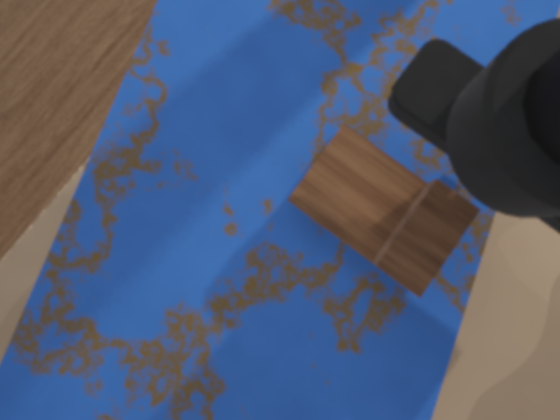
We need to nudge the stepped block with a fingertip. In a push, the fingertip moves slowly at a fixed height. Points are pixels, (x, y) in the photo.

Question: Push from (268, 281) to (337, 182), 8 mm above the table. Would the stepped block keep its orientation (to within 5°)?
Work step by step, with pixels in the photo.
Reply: In the photo, it goes mostly up.
The center of mass is at (398, 220).
The push's line passes left of the center of mass.
Pushing up, left of the center of mass, turns it clockwise.
Answer: No
